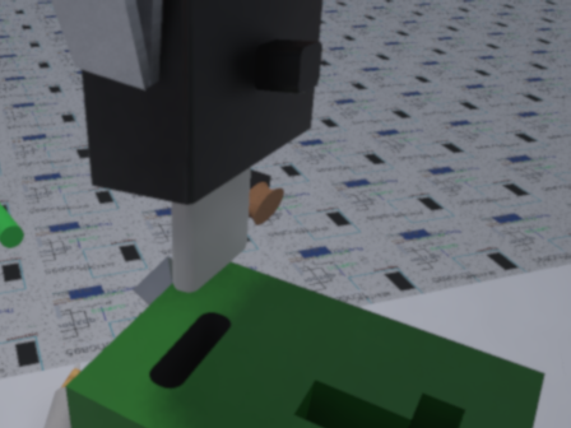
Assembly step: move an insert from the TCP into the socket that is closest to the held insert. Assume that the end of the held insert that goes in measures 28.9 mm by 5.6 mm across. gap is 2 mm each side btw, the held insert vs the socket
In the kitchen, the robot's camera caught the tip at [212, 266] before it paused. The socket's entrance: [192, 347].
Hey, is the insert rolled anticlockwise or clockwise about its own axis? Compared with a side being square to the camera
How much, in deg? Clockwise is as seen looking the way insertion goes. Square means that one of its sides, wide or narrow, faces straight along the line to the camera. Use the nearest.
Clockwise, 28°
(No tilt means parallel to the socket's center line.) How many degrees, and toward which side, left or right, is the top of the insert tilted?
3 degrees, left
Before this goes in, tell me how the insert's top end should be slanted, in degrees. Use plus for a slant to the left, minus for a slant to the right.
-3°
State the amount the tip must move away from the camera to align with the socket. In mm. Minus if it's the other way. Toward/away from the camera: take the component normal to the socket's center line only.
2.1
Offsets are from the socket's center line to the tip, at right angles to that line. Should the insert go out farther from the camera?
Yes
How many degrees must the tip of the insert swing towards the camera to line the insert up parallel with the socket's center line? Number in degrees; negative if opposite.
-8
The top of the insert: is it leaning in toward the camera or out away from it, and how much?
Out away from the camera, 8 degrees
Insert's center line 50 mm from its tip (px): [215, 35]
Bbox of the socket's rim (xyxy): [149, 312, 230, 388]
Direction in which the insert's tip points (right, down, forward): [0.03, 0.86, 0.51]
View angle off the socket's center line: 47°
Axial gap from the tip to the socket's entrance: 28.5 mm
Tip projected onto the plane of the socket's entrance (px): [205, 354]
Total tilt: 9°
